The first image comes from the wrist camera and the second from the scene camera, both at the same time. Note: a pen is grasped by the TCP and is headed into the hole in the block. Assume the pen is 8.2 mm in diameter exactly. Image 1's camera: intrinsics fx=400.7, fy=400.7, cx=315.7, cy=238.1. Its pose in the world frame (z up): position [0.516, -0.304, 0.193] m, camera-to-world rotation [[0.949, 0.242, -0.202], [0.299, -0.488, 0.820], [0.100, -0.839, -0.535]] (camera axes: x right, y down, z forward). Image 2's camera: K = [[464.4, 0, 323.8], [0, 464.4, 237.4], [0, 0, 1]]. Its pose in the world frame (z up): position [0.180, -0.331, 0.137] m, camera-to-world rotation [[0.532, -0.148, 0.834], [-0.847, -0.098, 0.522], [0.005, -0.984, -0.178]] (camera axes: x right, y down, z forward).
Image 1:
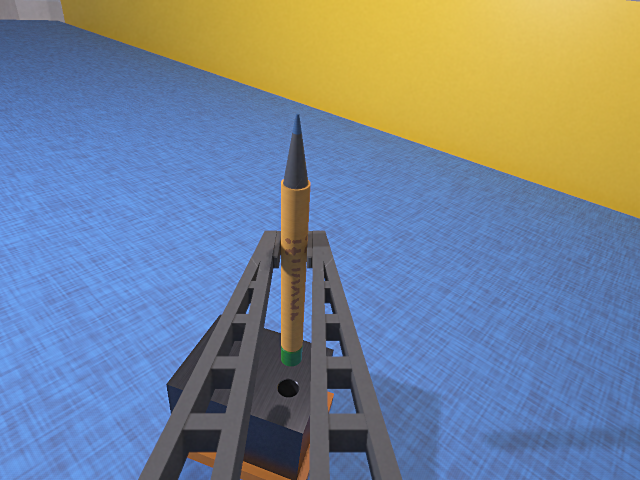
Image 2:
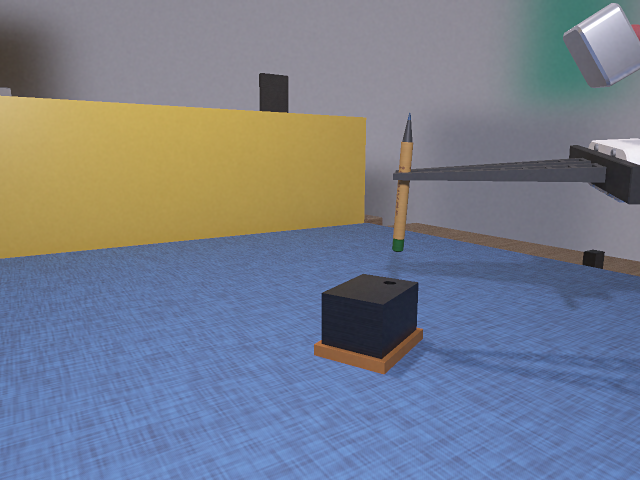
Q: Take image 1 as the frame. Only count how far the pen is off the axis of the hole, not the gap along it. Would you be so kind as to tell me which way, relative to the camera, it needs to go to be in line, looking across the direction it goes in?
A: Away from the camera
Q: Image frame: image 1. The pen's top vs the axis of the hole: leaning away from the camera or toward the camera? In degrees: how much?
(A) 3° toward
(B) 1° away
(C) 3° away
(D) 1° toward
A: A
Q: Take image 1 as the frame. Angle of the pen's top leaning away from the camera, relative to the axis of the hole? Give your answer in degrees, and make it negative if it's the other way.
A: -3
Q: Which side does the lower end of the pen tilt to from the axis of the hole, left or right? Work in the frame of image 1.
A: right
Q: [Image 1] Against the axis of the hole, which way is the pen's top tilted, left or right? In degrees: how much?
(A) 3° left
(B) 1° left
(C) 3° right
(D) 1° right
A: A
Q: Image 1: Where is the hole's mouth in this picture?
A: (288, 387)
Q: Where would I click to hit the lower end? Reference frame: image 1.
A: (291, 359)
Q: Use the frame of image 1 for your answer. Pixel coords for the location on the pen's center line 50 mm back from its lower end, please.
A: (293, 259)
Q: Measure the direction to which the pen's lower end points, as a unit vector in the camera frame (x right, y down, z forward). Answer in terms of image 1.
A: [-0.05, 0.81, 0.59]
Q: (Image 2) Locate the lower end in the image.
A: (397, 251)
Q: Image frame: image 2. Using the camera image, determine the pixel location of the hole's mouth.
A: (389, 282)
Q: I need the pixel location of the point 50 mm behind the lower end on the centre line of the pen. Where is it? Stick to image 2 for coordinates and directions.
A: (403, 181)
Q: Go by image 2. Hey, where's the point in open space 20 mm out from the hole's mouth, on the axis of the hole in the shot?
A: (390, 256)
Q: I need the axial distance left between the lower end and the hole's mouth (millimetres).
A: 24.1 mm
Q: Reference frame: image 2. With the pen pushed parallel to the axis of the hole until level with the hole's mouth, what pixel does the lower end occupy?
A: (396, 283)
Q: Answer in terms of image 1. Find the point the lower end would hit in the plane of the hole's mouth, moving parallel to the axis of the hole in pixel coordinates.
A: (287, 397)
